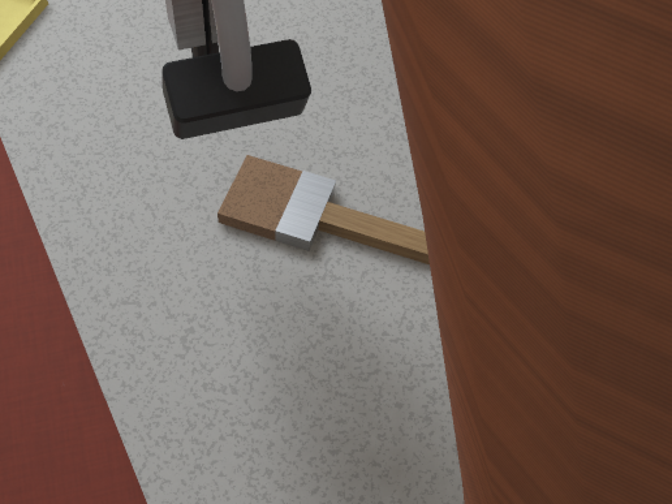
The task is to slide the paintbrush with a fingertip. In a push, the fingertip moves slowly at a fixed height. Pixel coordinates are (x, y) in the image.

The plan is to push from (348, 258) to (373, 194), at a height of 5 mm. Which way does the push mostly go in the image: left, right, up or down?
up

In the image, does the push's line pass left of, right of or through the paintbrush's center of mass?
Right of it

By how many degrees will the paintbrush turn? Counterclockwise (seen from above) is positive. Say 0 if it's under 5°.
34
